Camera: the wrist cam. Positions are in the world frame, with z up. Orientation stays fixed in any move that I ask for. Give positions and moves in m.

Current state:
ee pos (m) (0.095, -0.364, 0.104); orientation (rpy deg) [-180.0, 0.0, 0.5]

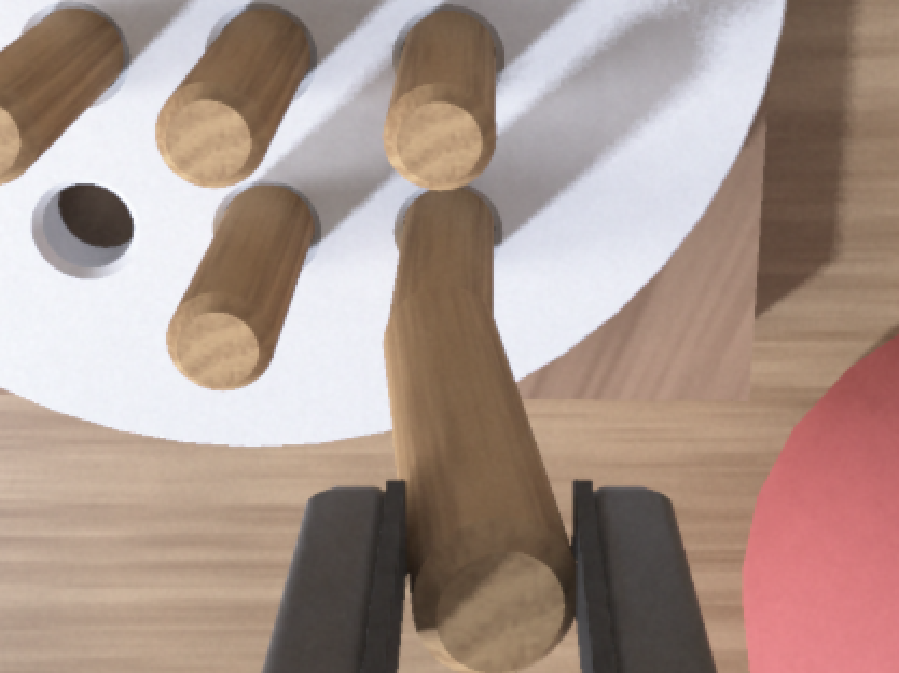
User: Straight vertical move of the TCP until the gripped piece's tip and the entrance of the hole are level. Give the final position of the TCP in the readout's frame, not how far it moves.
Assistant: (0.095, -0.364, 0.077)
